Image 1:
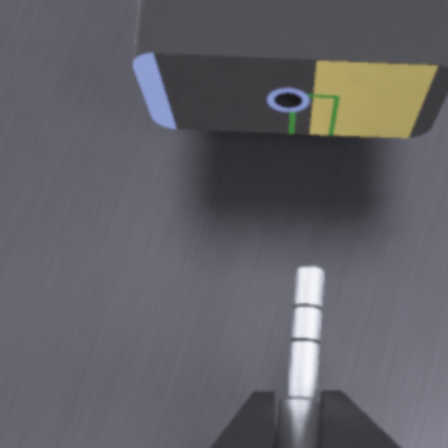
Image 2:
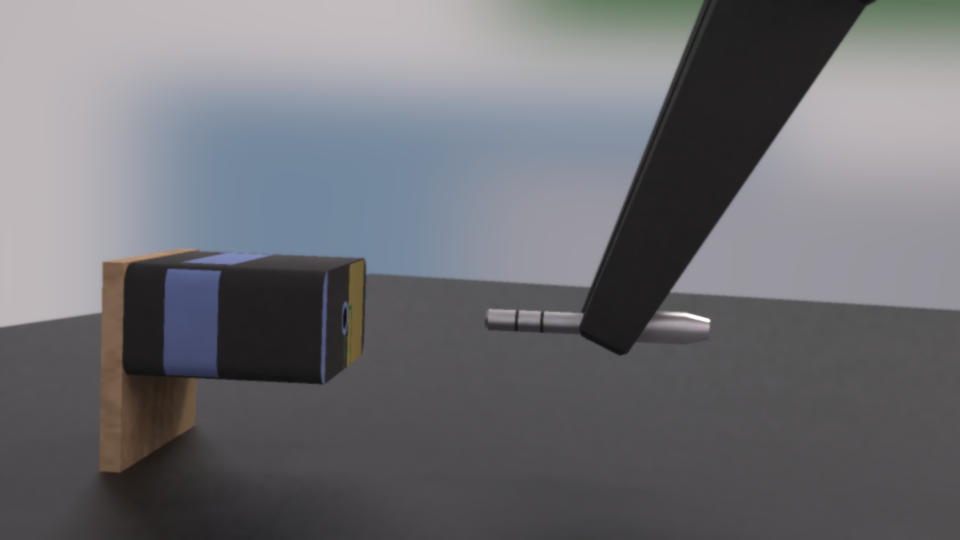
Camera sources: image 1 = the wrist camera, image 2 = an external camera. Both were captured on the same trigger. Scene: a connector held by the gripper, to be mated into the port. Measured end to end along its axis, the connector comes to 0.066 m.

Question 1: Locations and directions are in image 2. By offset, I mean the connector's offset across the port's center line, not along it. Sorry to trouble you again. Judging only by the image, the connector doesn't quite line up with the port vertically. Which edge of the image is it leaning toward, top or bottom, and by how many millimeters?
Top, 1.4 mm
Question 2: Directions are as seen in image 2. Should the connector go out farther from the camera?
No
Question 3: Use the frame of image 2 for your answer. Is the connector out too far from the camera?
Yes
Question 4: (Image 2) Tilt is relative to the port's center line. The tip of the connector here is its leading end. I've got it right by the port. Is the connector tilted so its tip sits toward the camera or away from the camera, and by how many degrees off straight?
Tip away from the camera, 2.5°
